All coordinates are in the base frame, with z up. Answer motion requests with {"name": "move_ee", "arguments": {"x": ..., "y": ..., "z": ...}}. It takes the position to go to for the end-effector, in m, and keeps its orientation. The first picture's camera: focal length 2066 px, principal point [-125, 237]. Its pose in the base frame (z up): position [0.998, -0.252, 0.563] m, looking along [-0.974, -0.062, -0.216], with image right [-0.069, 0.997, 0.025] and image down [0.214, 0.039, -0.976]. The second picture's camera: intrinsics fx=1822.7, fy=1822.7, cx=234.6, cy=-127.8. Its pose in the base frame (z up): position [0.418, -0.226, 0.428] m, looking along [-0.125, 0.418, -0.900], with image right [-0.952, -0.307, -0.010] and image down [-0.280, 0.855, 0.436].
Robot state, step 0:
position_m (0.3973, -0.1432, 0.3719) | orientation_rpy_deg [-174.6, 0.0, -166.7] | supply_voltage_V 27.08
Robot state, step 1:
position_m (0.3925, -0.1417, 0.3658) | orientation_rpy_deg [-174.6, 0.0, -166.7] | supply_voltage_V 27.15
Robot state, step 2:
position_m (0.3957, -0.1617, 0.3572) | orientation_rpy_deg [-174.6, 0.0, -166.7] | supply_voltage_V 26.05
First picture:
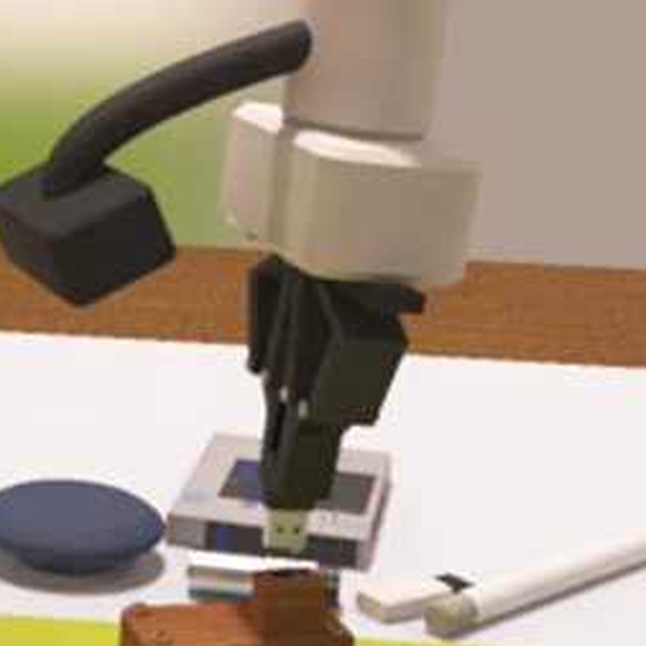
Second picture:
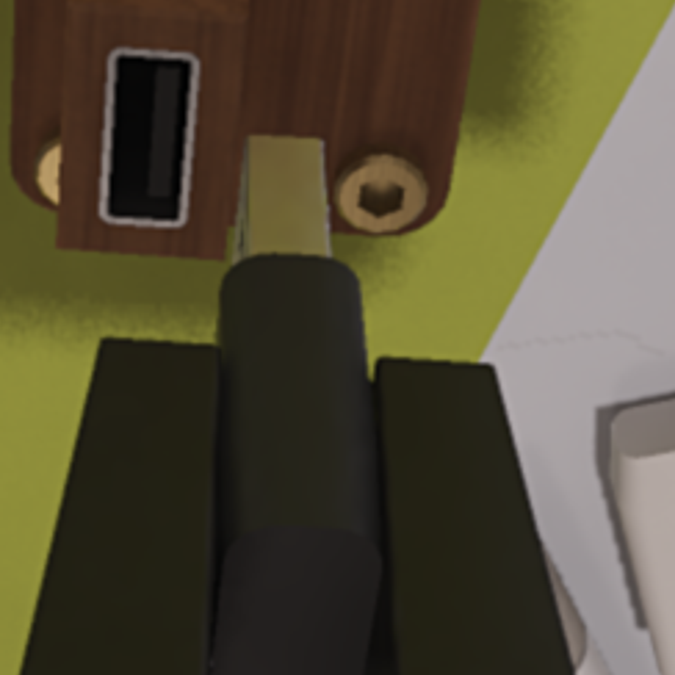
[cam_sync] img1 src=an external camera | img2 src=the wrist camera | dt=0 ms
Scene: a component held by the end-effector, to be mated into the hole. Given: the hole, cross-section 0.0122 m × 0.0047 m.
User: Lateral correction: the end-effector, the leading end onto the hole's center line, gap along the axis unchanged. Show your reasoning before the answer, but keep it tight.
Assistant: Now at (0.3957, -0.1617, 0.3572)
Move by (0.0078, 0.0012, 0.0000)
x: 0.3957 + 0.0078 = 0.4035
y: -0.1617 + 0.0012 = -0.1605
z: 0.3572 + 0.0000 = 0.3572
Final answer: {"name": "move_ee", "arguments": {"x": 0.4035, "y": -0.1605, "z": 0.3572}}
